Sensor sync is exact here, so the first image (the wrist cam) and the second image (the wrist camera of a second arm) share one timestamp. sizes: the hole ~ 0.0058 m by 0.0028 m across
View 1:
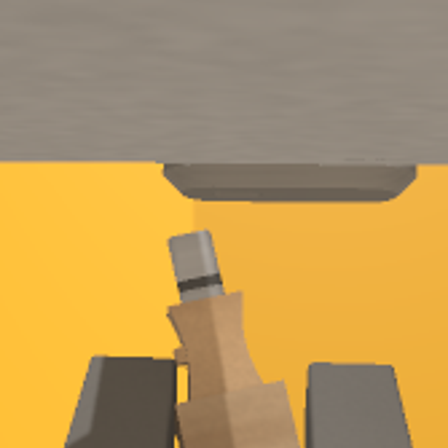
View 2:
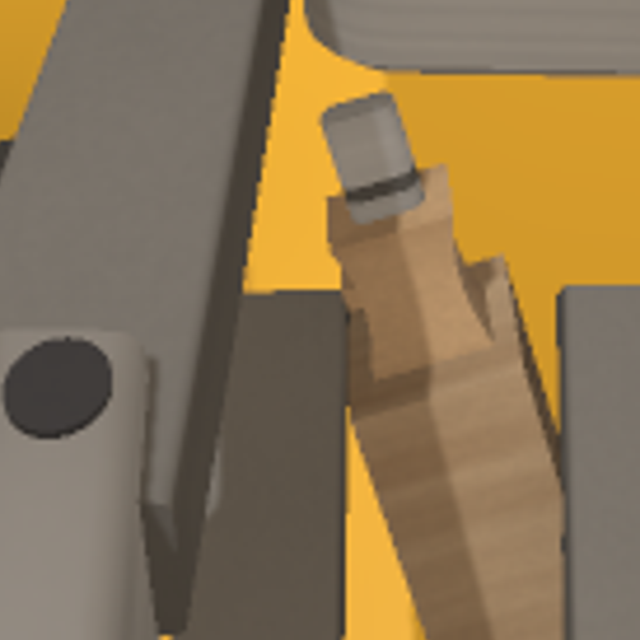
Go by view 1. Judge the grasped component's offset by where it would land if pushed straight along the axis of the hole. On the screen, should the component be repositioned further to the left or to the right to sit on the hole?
It should be repositioned further to the right.

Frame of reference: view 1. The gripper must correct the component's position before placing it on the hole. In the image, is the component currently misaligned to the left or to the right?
To the left

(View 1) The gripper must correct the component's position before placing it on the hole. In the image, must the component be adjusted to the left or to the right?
To the right

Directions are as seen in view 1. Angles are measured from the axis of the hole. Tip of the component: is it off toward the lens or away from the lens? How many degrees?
Away from the lens, 4°

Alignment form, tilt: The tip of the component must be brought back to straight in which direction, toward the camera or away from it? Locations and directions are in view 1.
The tip must be brought back 4° toward the camera.

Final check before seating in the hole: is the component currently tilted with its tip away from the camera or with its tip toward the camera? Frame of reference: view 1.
It is tilted with its tip 4° away from the camera.

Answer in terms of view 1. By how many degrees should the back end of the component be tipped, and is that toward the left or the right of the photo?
14°, toward the left.

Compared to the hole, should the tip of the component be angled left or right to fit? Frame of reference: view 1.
Right.

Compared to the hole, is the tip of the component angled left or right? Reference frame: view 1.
Left.
